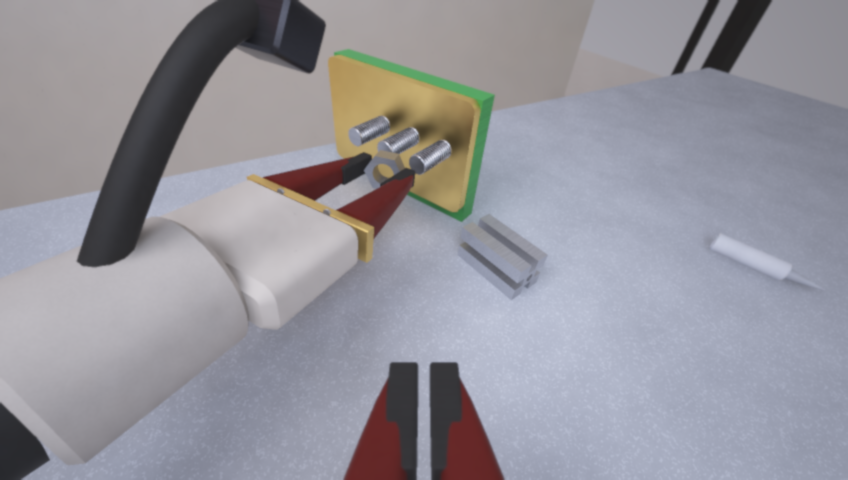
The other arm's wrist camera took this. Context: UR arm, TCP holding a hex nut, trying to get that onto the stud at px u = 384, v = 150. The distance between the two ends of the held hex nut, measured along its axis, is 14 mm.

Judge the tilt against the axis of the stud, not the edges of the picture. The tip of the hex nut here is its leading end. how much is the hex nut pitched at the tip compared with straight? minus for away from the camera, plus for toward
-25°

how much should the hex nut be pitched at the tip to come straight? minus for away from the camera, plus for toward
+25°

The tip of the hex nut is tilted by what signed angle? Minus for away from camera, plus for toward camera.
-25°

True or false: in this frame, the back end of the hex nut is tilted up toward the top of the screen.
False

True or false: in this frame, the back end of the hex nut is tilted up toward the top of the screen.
False

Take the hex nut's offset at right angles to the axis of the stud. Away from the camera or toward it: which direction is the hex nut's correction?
Away from the camera.

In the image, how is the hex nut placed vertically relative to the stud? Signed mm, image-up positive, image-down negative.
-13 mm
